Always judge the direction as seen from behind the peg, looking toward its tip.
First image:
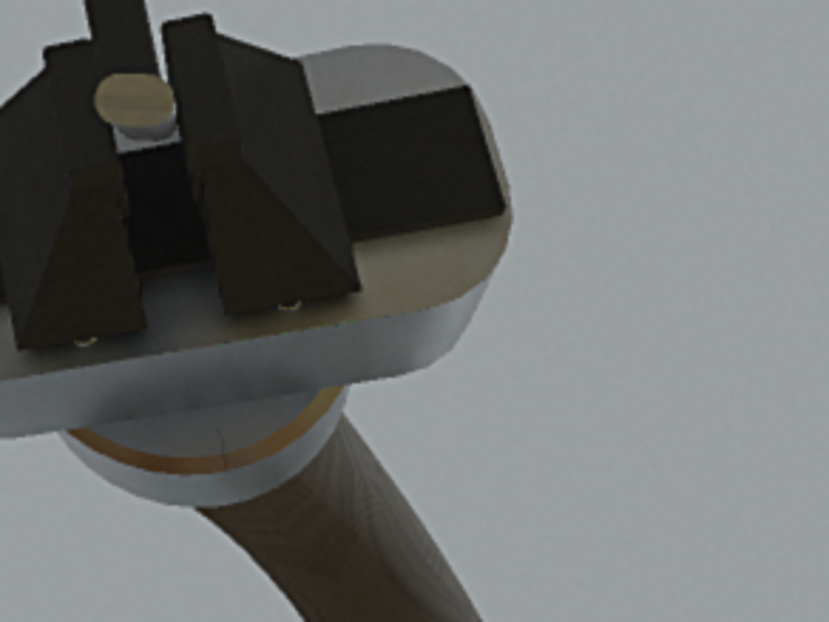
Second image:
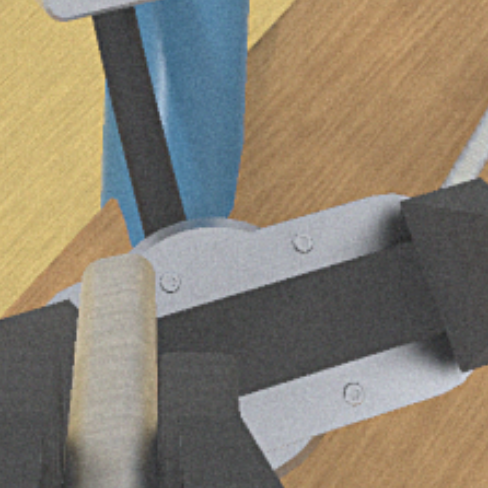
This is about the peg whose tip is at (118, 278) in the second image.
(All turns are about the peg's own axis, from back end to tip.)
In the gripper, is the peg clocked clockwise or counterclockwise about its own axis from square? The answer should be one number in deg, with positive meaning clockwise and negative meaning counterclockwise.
-15
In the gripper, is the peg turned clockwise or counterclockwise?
Counterclockwise
